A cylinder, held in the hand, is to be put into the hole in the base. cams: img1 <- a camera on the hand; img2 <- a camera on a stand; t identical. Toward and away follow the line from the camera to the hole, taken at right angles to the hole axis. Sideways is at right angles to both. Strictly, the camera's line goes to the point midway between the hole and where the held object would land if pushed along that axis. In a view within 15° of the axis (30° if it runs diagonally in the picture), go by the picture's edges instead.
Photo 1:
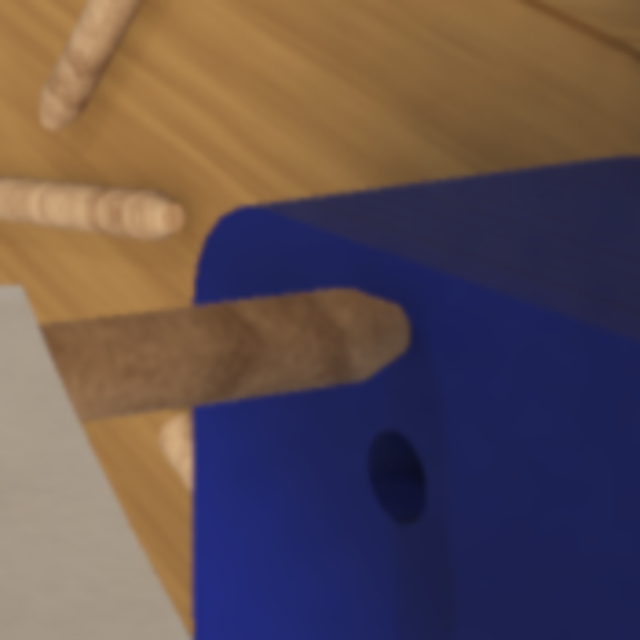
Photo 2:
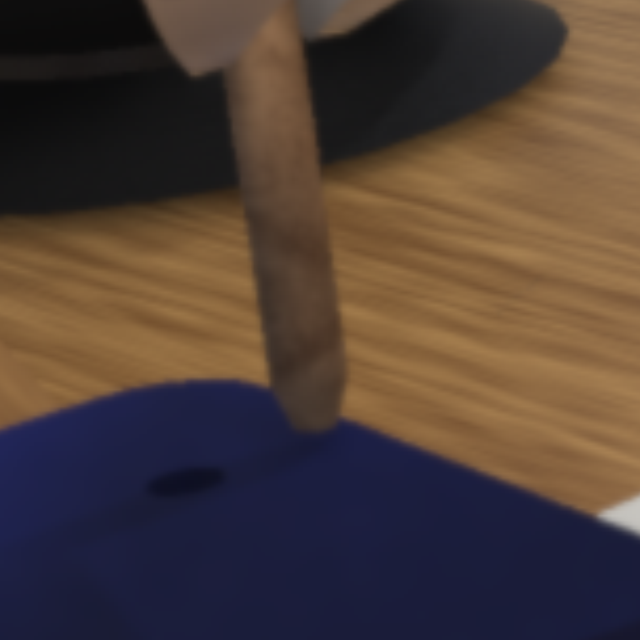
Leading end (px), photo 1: (393, 328)
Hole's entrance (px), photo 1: (396, 476)
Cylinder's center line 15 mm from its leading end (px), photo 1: (206, 353)
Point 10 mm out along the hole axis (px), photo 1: (276, 503)
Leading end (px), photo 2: (315, 425)
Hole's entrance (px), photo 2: (185, 481)
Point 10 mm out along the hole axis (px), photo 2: (161, 356)
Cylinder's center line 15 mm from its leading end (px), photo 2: (288, 235)
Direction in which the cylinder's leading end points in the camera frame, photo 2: [0.12, 0.91, 0.39]
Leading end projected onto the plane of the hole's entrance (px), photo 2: (319, 443)
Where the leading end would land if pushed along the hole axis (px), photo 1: (411, 325)

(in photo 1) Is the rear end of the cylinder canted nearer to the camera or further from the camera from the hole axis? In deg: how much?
1.1° nearer

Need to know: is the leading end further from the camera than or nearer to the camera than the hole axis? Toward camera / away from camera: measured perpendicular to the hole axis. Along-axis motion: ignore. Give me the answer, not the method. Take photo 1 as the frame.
Nearer

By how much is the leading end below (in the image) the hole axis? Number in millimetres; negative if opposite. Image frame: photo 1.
-9.4

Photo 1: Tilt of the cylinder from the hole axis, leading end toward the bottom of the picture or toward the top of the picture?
Down
